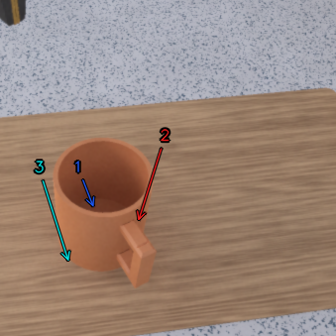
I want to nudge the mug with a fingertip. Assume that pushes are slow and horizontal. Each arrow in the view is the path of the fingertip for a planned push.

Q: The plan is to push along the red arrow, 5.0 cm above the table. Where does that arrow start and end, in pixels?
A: From (161, 148) to (138, 219)

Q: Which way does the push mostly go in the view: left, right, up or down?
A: down

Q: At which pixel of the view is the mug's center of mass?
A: (105, 216)

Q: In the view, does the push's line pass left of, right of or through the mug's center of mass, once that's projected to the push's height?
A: Right of it

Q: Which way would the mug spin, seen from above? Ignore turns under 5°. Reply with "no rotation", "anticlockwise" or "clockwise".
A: clockwise
